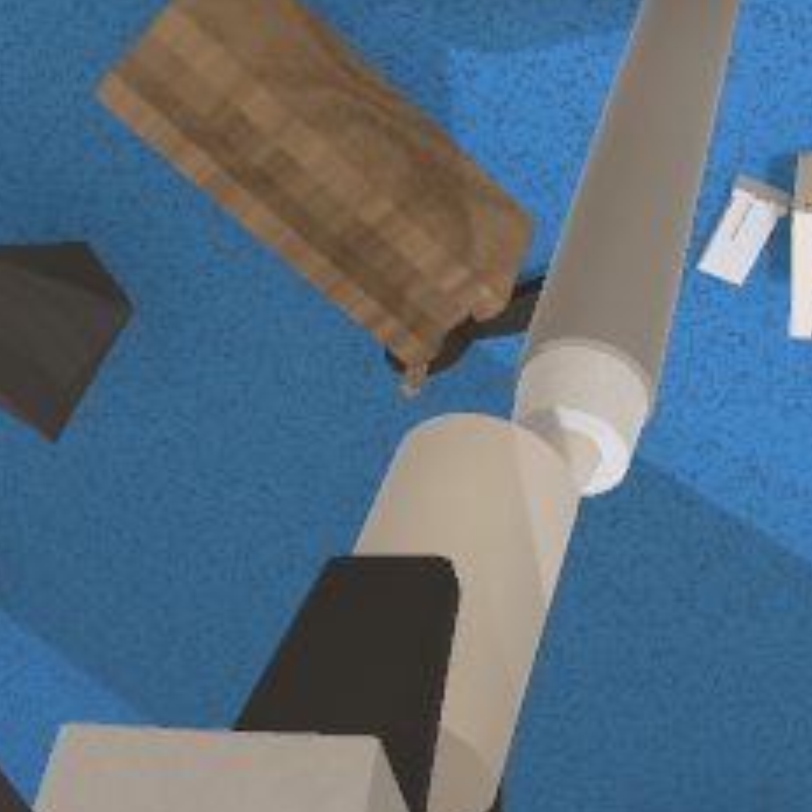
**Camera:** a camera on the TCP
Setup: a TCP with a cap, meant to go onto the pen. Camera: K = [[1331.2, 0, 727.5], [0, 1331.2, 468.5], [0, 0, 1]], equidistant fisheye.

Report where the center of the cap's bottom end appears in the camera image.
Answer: [486, 483]
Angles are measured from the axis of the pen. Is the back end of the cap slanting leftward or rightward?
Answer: It slants leftward.
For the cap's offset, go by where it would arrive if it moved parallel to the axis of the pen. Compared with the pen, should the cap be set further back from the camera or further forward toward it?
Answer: Further back
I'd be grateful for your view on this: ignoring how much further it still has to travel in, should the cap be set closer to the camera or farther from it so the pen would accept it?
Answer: farther
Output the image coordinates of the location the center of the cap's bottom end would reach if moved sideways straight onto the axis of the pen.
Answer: [553, 508]
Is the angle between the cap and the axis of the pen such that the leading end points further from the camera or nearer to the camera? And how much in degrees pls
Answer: 1° further
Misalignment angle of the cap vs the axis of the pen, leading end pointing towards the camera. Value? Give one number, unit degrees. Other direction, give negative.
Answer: -1
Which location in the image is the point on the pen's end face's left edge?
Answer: [536, 488]
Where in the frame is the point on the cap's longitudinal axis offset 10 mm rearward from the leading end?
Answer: [458, 558]
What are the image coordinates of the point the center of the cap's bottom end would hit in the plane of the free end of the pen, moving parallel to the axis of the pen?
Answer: [490, 469]
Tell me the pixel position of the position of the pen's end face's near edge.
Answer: [561, 480]
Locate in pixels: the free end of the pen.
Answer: [557, 494]
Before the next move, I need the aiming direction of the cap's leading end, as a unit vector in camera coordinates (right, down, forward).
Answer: [0.13, -0.68, 0.72]
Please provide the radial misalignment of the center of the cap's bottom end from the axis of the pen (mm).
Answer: 7.0
